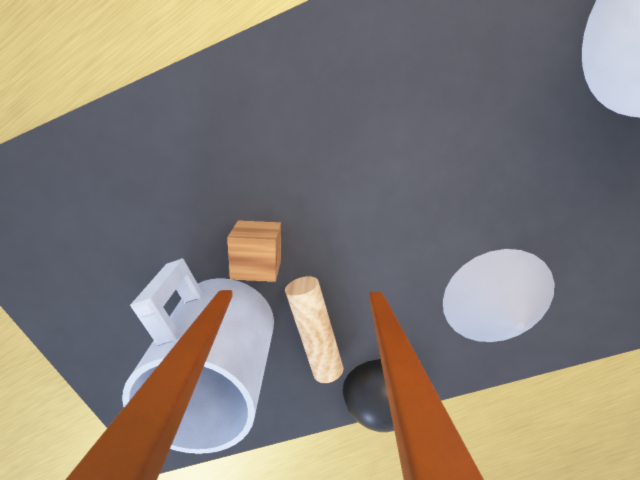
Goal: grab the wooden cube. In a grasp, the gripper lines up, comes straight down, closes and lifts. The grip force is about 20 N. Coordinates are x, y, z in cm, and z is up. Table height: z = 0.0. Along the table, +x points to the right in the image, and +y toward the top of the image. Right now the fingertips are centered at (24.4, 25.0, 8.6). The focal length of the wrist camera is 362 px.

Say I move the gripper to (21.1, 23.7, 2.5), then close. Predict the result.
It's held firmly, and lifts cleanly.

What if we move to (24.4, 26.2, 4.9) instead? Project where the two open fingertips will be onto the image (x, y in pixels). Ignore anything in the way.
(247, 235) and (363, 237)
